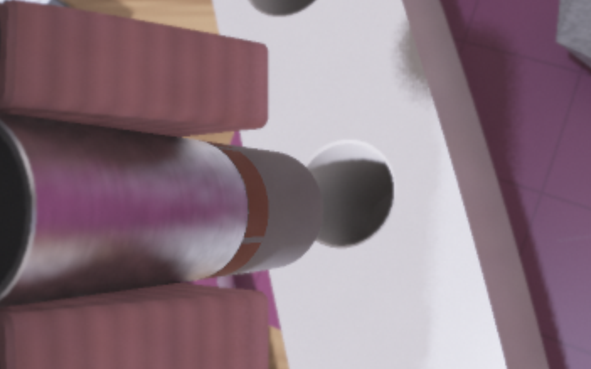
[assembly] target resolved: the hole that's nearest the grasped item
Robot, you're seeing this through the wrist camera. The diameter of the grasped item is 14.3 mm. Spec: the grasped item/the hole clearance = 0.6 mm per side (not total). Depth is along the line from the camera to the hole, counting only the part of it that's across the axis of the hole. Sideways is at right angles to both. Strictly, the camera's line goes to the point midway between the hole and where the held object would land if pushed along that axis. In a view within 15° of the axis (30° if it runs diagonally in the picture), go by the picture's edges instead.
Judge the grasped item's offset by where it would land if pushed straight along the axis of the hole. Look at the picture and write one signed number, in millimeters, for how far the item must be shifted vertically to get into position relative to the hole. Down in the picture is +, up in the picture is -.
-6.3 mm
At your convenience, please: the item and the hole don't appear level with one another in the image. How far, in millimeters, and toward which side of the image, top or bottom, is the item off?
Toward the bottom, 6.3 mm
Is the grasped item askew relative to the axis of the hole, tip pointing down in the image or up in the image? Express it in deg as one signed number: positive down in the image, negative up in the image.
-9
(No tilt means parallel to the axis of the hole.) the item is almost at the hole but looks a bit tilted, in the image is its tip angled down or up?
its tip is angled up.
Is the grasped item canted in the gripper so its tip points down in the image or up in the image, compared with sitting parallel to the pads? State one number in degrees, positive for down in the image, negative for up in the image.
0
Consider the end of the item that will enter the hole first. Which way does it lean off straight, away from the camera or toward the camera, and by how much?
Away from the camera, 5°
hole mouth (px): (343, 193)
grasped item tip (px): (269, 209)
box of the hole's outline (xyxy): [295, 142, 393, 245]
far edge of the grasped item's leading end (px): (222, 187)
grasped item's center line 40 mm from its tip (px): (50, 209)
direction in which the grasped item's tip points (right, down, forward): [0.44, 0.00, 0.90]
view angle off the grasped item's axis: 26°
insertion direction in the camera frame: [0.44, 0.18, 0.88]
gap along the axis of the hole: 2.33 cm
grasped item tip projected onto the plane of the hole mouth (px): (338, 238)
